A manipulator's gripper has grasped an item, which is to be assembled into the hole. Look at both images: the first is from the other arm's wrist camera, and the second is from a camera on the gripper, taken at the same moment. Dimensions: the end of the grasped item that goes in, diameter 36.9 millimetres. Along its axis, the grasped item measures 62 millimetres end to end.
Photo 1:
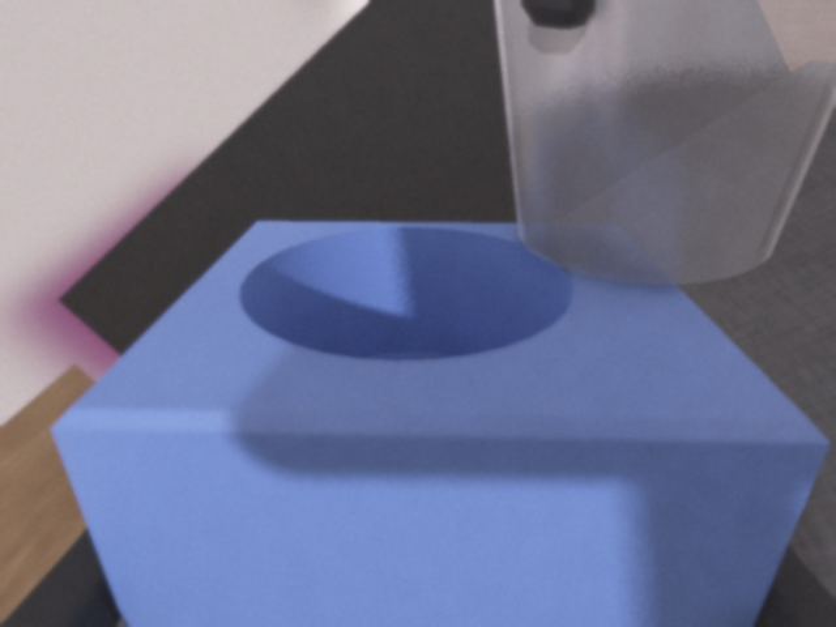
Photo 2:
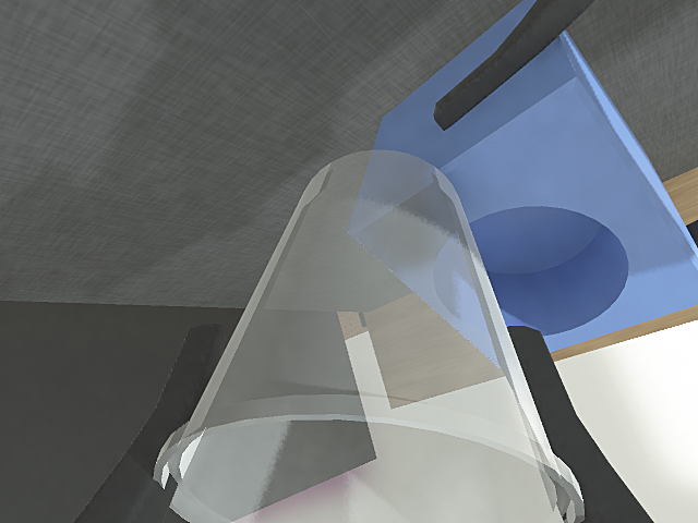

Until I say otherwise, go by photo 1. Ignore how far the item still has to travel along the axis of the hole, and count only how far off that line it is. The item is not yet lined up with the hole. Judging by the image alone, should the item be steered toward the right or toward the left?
Toward the left
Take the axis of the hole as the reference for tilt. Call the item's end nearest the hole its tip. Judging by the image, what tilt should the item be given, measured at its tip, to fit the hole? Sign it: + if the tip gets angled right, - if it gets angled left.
-3°
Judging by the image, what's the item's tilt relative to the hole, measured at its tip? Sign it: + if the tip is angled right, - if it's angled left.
3°
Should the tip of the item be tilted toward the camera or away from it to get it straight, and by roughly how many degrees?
Toward the camera, 5°
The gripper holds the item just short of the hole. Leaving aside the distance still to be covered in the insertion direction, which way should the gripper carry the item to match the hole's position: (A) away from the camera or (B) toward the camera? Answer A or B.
B
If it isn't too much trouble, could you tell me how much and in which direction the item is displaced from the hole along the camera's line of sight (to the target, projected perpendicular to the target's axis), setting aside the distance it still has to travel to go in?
21 mm away from the camera
